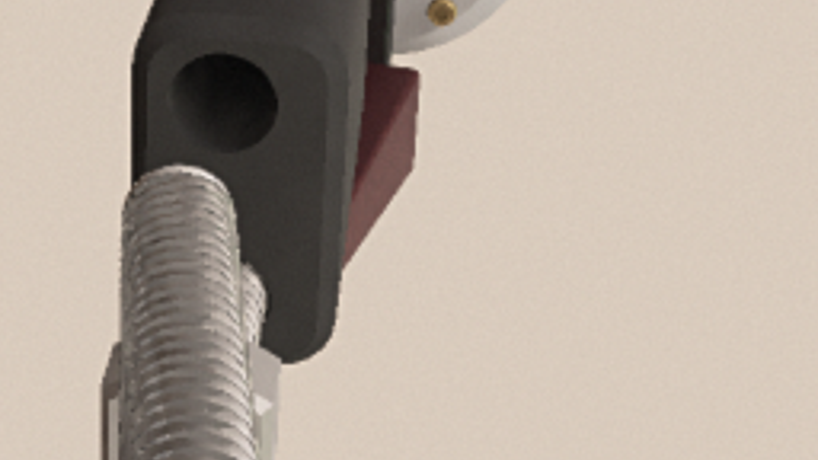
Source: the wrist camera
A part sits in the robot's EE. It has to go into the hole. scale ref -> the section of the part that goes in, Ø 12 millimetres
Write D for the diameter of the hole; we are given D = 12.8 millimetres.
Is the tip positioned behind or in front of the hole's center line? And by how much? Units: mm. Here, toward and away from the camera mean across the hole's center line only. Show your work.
Tip at (178,212), hole at (222,103)
Gap along the axis ≈ 26.0 mm
Pushed straight in, it lands at (209,104)
Its miss has a component of 4.2 px away from the viewer
Scale that way ≈ 7.71 px/mm
Offset = 4.2 / 7.71 = 0.5 mm
Answer: behind, 0.5 mm
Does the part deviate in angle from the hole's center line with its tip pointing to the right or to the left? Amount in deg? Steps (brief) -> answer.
Tip at (178,212)
30 mm back along its center line: (185,377)
If it were straight, that would be at (130,374)
The difference has a component of 53.0 px to the right
At about 11.18 px/mm, that's 53.0 / 11.18 = 4.7 mm
Its back end leans asin(4.7 / 30) = 9° that way, so its tip points to the left
Answer: left, 9°
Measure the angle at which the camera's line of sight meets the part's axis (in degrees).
29°
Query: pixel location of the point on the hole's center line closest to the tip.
(192,212)
